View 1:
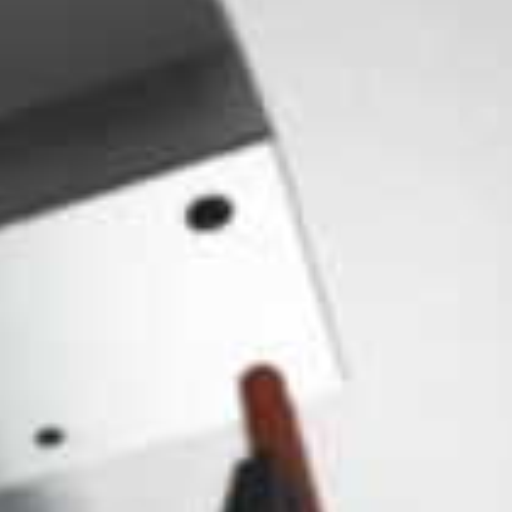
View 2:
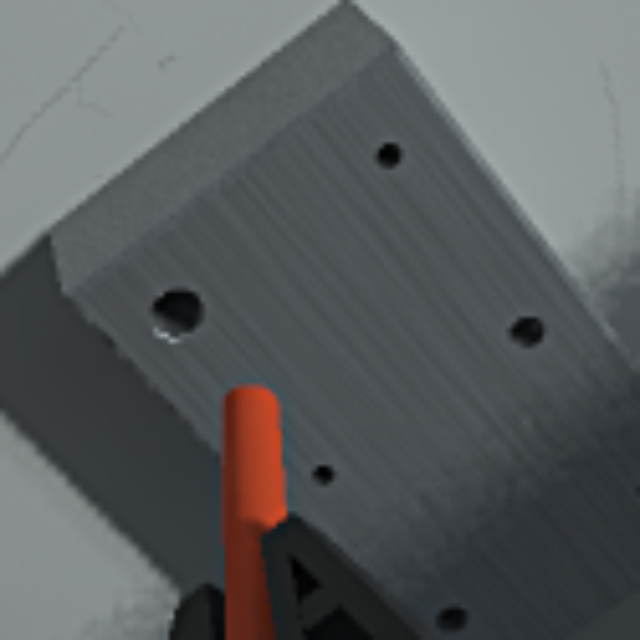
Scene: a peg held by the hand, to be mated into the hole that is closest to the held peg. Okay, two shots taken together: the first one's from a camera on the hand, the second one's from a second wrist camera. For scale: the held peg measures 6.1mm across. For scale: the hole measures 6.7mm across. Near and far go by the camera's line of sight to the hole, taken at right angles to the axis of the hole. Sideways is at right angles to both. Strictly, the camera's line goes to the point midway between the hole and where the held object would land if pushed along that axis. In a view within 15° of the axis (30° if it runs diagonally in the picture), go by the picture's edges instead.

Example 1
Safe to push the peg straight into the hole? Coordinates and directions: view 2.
Not yet. Swing the peg's tail end 14° to the right and 7° nearer to the camera, pivoting on its tip. Move the peg 4.0 mm to the left and 1.1 mm further from the camera. Then push it straight in.
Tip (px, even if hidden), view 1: (260, 380)
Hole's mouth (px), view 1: (209, 213)
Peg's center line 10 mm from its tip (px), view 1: (273, 432)
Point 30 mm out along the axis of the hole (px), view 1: (264, 391)
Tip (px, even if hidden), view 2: (249, 401)
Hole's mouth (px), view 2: (177, 314)
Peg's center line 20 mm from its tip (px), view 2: (255, 545)
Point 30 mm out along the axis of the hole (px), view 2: (229, 450)
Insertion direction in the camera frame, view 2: [-0.07, -0.37, 0.93]
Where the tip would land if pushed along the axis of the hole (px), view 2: (203, 295)
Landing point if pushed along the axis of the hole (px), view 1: (216, 236)
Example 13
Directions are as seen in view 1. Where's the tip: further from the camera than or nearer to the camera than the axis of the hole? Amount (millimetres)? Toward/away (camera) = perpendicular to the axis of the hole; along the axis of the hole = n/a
4.1 mm further
